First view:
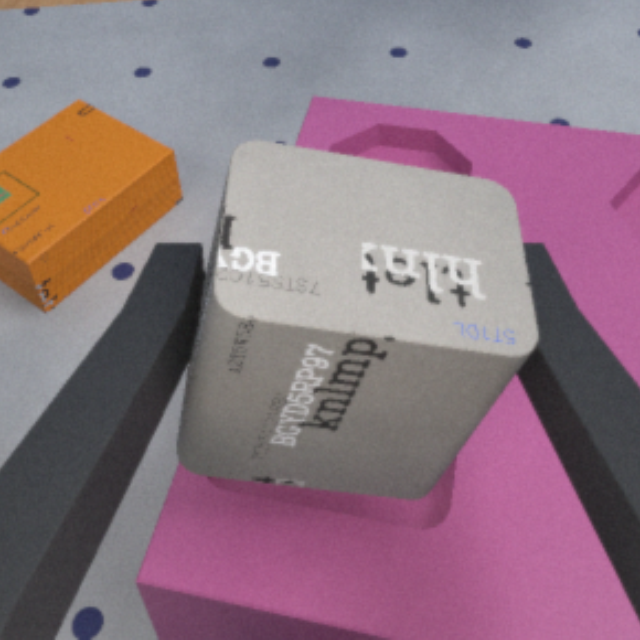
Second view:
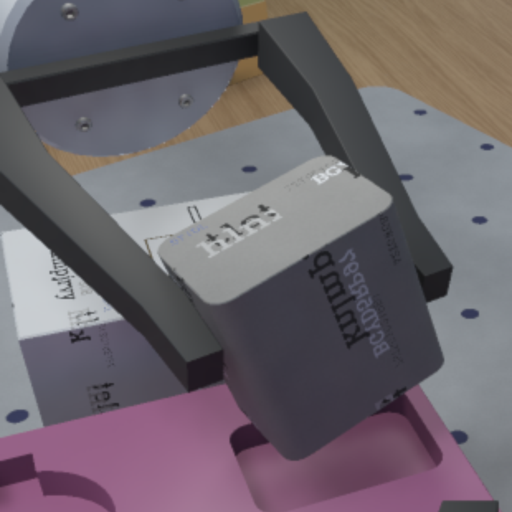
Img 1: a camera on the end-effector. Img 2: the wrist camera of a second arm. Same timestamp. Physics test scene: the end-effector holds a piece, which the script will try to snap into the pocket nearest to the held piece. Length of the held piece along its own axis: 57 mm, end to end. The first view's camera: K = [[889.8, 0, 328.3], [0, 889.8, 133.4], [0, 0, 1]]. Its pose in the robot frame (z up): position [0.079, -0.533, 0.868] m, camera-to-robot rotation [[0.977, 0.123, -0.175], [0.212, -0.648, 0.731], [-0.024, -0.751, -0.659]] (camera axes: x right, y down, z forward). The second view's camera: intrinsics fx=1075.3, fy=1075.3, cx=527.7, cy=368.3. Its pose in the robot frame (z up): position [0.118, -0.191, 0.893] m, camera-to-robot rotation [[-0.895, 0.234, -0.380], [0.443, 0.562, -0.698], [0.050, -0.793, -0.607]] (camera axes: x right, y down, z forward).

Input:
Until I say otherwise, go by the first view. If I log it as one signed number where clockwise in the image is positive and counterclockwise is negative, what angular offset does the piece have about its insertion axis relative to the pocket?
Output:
-12°

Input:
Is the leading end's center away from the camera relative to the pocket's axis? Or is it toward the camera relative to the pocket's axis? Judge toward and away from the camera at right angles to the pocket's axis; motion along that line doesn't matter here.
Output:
toward

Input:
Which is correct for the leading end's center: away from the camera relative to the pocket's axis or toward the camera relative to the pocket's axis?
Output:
toward

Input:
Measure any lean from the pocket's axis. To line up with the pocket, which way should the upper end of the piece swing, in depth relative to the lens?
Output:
Away from the lens

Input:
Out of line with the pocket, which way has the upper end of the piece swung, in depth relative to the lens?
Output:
Toward the lens

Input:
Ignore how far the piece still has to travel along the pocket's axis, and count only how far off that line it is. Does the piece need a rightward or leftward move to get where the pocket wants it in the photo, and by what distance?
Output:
Rightward, 5.9 mm

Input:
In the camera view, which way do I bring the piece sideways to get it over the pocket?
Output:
To the right
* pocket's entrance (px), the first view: (337, 426)
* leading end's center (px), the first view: (310, 400)
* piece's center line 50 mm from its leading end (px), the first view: (368, 263)
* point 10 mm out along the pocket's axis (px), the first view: (337, 402)
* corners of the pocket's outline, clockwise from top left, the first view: (247, 336), (466, 373), (447, 534), (196, 484)
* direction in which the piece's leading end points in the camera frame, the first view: [-0.22, 0.69, 0.69]
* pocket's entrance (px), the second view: (336, 447)
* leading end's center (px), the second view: (340, 381)
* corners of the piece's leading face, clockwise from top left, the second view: (231, 399), (382, 305), (452, 362), (292, 468)
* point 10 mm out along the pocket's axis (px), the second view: (334, 421)
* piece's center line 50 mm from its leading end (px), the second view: (282, 245)
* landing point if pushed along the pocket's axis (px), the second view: (344, 430)
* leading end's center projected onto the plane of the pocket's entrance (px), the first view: (313, 446)

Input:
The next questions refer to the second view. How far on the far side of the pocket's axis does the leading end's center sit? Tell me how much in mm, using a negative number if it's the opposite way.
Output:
7.0

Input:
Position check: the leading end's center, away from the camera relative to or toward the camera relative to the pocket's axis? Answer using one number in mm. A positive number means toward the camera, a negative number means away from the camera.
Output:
-7.0
